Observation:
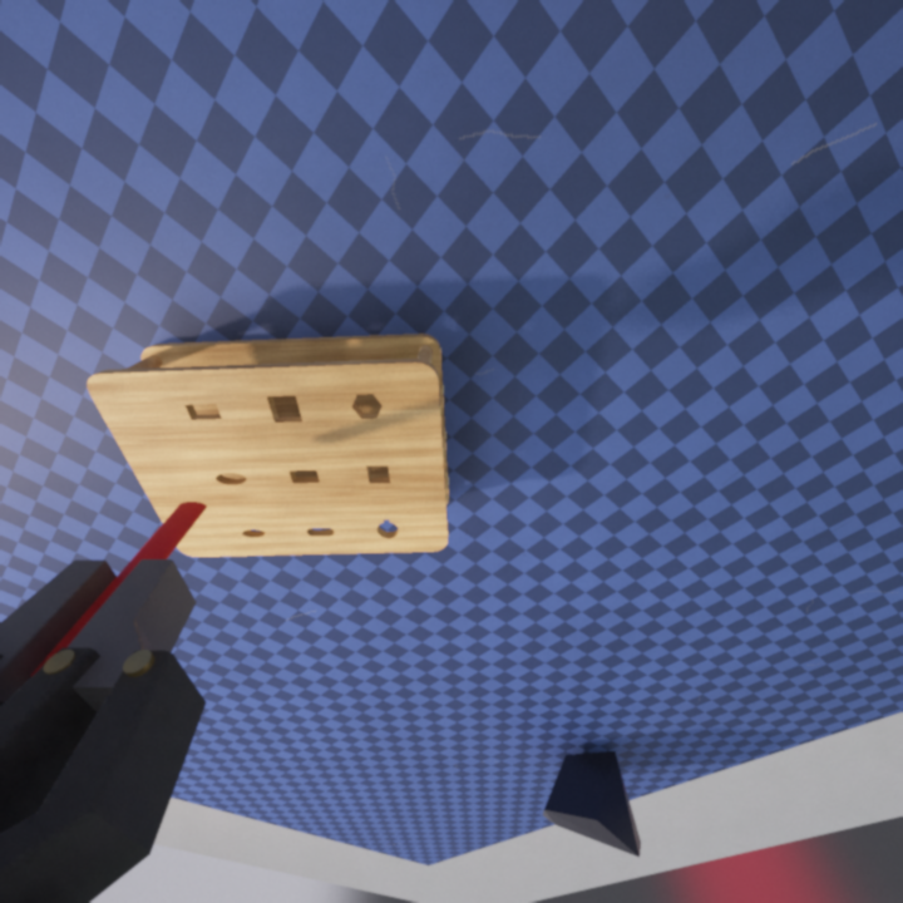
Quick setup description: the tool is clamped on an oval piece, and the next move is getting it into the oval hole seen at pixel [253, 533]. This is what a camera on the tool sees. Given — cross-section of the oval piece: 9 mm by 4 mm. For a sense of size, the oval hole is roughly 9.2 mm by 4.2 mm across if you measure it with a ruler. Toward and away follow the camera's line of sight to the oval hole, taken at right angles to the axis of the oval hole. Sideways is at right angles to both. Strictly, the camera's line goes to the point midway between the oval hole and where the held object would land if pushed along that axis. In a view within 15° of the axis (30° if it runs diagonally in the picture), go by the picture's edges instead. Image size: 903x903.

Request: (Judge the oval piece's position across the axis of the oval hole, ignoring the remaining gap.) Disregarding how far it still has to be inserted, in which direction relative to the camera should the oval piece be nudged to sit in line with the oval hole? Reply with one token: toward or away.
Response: away
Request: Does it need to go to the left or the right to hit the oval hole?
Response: right
